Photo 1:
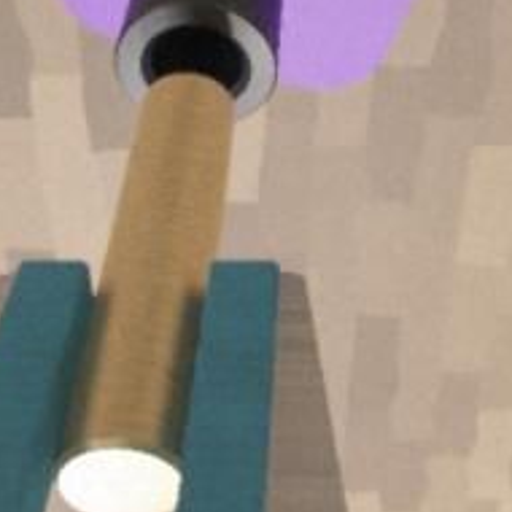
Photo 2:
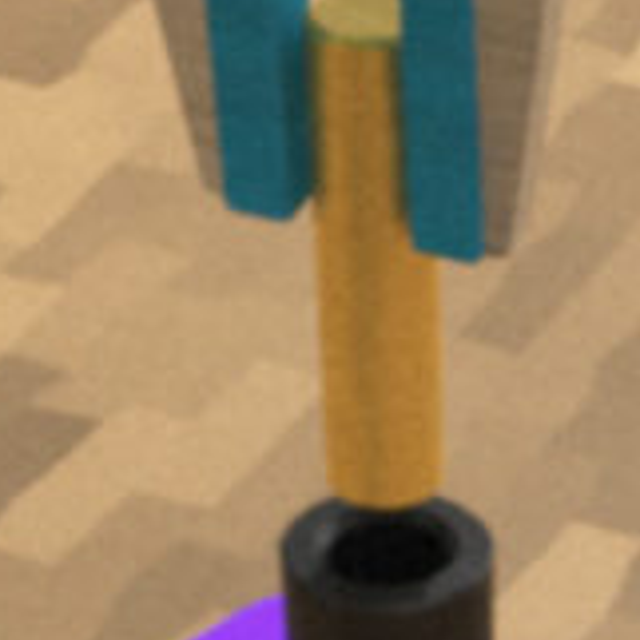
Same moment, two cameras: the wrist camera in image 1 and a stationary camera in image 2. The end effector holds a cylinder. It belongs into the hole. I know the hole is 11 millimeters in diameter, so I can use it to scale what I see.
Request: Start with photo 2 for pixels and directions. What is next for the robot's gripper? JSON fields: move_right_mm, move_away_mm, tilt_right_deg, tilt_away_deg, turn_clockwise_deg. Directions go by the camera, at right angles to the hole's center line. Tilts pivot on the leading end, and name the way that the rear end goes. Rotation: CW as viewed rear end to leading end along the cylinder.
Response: {"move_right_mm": 0.0, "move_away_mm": -0.1, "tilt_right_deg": 0, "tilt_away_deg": 0, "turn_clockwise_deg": 0}
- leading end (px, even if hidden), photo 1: [189, 107]
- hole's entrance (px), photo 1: [195, 68]
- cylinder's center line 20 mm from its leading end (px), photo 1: [164, 248]
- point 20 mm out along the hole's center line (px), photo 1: [172, 195]
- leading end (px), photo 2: [385, 479]
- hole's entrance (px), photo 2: [387, 544]
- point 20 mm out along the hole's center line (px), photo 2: [381, 345]
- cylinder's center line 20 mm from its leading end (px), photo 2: [378, 273]
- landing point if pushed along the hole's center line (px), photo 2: [387, 544]
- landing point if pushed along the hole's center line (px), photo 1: [196, 68]

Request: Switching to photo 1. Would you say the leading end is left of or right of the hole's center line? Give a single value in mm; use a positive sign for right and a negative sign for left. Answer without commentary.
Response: 0.1
